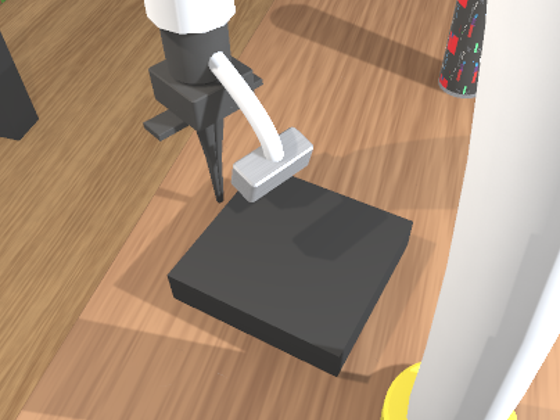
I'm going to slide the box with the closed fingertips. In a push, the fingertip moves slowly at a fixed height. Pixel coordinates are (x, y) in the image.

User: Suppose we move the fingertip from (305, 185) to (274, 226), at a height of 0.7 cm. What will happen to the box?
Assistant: It slides, and turns counterclockwise by about 15° (seen from above).
